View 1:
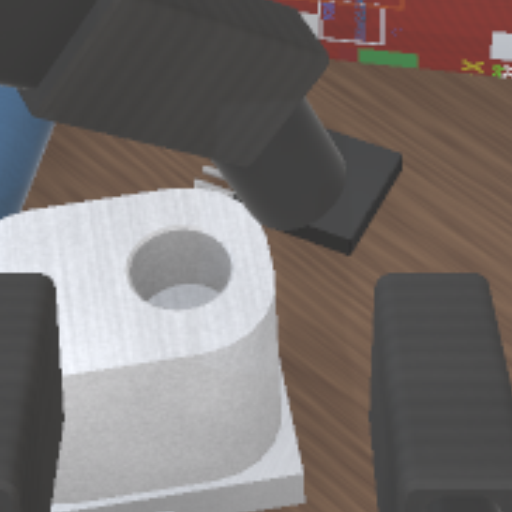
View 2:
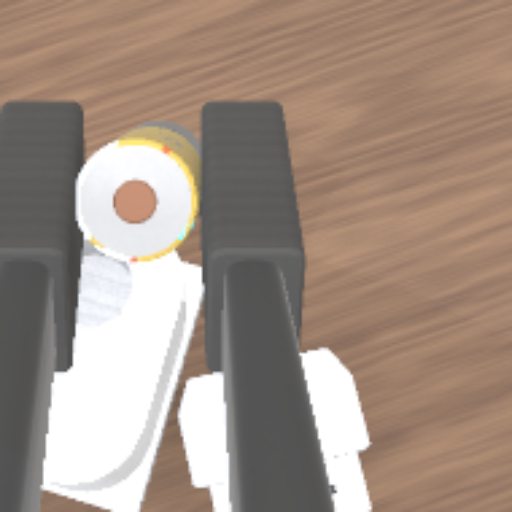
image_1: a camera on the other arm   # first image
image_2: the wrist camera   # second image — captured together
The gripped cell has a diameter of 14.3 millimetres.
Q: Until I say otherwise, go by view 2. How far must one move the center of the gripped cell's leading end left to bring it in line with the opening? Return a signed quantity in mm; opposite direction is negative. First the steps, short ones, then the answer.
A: Tip at [160, 167], opening at [87, 281]
Gap along the axis ≈ 23.9 mm
Pushed straight in, it lands at [164, 206]
Its miss has a component of 76.6 px right
Scale that way ≈ 5.93 px/mm
Offset = 76.6 / 5.93 = 12.9 mm
Answer: 12.9
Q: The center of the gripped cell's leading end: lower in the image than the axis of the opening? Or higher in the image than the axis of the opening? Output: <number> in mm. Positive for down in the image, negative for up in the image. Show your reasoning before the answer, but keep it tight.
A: Tip at [160, 167], opening at [87, 281]
Gap along the axis ≈ 23.9 mm
Pushed straight in, it lands at [164, 206]
Its miss has a component of 74.6 px up in the image
Scale that way ≈ 5.8 px/mm
Offset = 74.6 / 5.8 = 12.9 mm
Answer: -12.9
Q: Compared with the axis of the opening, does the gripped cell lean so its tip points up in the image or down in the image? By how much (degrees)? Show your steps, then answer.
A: Tip at [160, 167]
50 mm back along its center line: [135, 201]
If it were straight, that would be at [146, 47]
The difference has a component of 144.9 px down in the image
At about 8.29 px/mm, that's 144.9 / 8.29 = 17.5 mm
Its back end leans asin(17.5 / 50) = 20° that way, so its tip points up in the image
Answer: 20° up
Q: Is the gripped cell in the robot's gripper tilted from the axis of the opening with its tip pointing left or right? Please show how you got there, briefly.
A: Tip at [160, 167]
50 mm back along its center line: [135, 201]
If it were straight, that would be at [146, 47]
The difference has a component of 11.7 px left
At about 8.7 px/mm, that's 11.7 / 8.7 = 1.3 mm
Its back end leans asin(1.3 / 50) = 1° that way, so its tip points right
Answer: right
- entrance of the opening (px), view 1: [180, 266]
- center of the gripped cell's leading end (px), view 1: [295, 184]
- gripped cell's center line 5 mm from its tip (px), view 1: [282, 165]
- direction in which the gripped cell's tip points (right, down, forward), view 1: [0.37, 0.44, 0.82]
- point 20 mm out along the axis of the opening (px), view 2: [76, 256]
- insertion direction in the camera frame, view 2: [0.03, 0.28, 0.96]
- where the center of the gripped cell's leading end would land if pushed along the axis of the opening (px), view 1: [299, 296]
